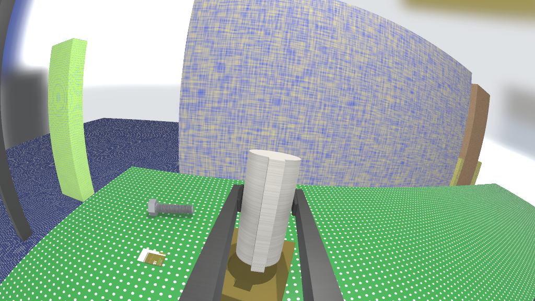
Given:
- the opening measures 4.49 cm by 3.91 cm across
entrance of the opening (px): (252, 265)
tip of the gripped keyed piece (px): (258, 252)
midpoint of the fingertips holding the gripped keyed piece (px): (267, 192)
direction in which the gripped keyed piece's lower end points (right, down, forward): [-0.16, 0.98, 0.10]
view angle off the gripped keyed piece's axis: 53°
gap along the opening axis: 5 mm
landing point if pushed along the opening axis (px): (257, 257)
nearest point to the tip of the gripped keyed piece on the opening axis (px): (252, 260)

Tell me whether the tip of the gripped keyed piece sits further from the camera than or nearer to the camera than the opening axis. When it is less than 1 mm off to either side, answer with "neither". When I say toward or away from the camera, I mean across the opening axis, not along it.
further

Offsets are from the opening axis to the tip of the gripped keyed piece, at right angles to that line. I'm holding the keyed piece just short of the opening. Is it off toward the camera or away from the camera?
It's off away from the camera.

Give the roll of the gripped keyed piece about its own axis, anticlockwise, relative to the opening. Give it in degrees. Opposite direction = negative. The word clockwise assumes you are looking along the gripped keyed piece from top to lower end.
14

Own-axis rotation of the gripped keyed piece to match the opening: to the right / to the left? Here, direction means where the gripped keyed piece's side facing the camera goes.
left

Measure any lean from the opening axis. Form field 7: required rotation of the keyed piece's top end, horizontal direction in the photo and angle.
Left, 2°

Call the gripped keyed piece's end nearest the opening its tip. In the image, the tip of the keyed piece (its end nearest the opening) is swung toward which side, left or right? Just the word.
left

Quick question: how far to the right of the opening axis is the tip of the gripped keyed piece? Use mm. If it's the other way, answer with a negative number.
3

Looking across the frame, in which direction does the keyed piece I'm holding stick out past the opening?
To the right.

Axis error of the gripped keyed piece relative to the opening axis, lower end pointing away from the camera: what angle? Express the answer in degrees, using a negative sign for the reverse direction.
-10

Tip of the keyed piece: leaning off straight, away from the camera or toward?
Toward
